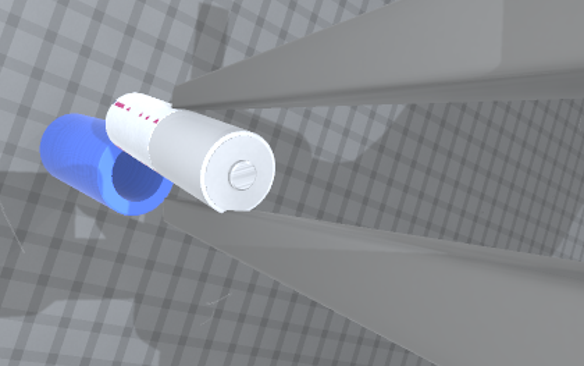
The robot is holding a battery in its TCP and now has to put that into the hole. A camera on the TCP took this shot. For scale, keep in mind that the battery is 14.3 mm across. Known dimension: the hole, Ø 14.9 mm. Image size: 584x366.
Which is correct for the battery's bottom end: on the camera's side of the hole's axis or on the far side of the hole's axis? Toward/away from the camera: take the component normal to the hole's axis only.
camera's side
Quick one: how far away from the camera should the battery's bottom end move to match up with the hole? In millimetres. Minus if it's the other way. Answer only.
8
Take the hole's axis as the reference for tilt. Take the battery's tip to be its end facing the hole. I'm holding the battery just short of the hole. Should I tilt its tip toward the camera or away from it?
Toward the camera.
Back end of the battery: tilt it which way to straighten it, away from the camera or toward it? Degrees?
Away from the camera, 4°
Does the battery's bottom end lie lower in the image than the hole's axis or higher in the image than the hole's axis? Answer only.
higher
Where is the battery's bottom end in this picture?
[133, 121]
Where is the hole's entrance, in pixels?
[138, 172]
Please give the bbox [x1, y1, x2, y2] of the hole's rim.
[111, 143, 164, 201]
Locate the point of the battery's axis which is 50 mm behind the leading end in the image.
[240, 174]
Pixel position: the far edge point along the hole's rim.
[162, 179]
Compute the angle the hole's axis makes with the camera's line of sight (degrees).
29°
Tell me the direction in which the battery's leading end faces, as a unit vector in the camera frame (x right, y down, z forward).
[-0.41, -0.18, 0.89]
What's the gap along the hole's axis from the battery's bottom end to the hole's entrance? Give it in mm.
3 mm
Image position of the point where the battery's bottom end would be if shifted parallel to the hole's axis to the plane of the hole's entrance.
[126, 120]
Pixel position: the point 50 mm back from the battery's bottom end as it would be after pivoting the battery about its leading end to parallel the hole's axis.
[265, 150]
